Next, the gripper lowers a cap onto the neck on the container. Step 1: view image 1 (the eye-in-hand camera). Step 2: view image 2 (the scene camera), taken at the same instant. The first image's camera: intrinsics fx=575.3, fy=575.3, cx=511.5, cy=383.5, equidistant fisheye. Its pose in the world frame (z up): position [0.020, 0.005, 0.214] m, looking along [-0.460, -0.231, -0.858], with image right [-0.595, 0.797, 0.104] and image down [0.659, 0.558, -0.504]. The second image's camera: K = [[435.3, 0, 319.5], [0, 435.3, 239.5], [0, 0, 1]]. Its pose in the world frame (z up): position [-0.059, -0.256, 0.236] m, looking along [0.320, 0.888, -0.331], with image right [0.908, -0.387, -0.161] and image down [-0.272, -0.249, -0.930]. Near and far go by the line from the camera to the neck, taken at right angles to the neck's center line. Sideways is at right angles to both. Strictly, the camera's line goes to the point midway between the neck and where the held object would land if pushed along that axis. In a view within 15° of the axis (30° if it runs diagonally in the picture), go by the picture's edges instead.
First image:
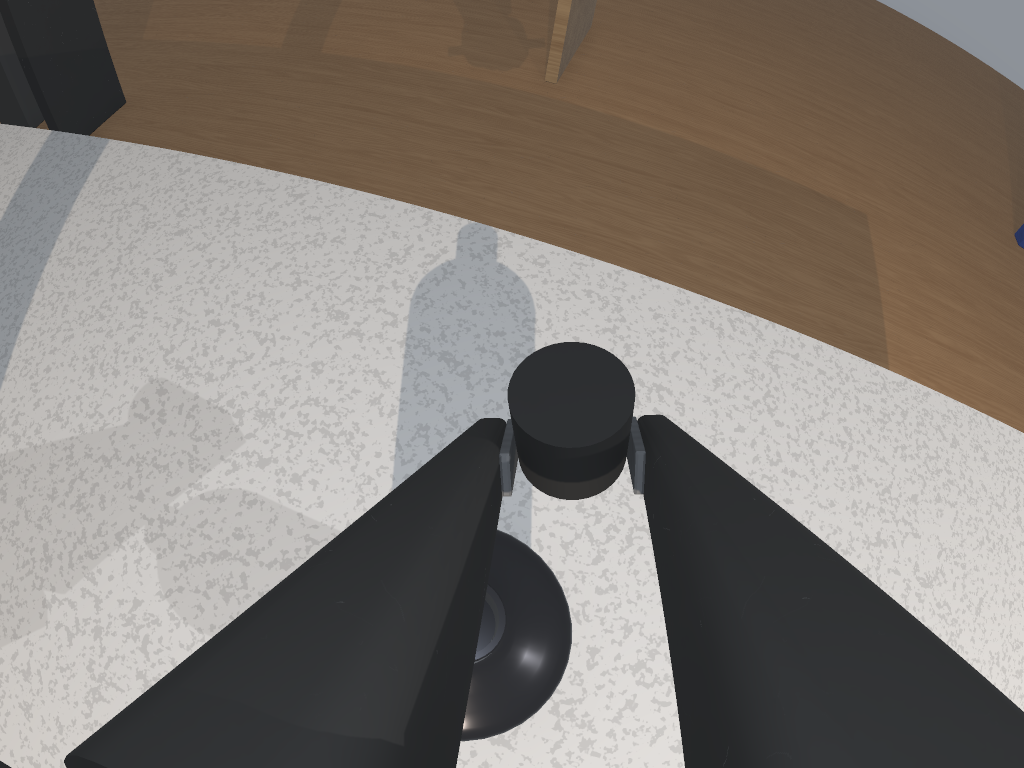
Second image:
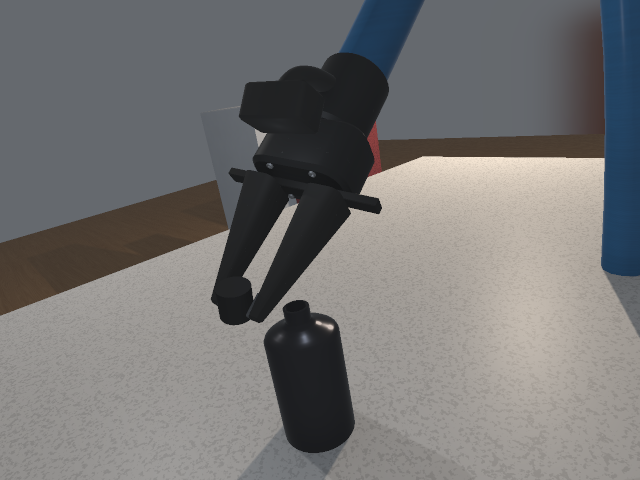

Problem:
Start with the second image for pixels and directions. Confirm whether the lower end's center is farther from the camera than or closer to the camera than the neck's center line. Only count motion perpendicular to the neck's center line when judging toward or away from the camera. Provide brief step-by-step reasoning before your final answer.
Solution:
Lower end at [237, 314], neck at [295, 306]
Gap along the axis ≈ 9.6 mm
Pushed straight on, it lands at [240, 327]
Its miss has a component of 6.9 px closer to the camera
Scale that way ≈ 0.72 px/mm
Offset = 6.9 / 0.72 = 9.6 mm
Answer: closer

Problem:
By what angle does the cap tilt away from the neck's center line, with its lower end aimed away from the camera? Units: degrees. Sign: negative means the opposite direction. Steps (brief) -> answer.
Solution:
If it were straight, the cap would be seen about 64° from end-on
It's seen about 52° from end-on
Its top leans 64 - 52 = 12° closer to the camera, so its lower end points farther from the camera
Answer: 12

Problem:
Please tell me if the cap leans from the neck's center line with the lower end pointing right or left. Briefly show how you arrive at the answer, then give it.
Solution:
Lower end at [237, 314]
20 mm back along its center line: [233, 288]
If it were straight, that would be at [230, 285]
The difference has a component of 2.9 px right
At about 1.67 px/mm, that's 2.9 / 1.67 = 1.7 mm
Its top leans asin(1.7 / 20) = 5° that way, so its lower end points left
Answer: left

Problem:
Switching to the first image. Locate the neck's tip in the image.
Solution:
[461, 618]

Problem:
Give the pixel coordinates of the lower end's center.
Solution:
[572, 450]

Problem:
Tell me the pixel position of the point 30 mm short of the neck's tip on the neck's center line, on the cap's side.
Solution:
[465, 593]

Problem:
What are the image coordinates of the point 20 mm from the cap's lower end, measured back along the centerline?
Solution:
[571, 395]

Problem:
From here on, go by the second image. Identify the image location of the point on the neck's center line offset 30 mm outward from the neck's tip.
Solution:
[287, 265]

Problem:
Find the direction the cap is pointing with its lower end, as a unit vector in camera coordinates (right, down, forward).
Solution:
[0.03, 0.87, 0.49]

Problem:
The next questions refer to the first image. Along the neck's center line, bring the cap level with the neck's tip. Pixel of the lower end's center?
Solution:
[563, 468]

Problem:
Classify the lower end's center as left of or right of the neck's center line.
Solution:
right
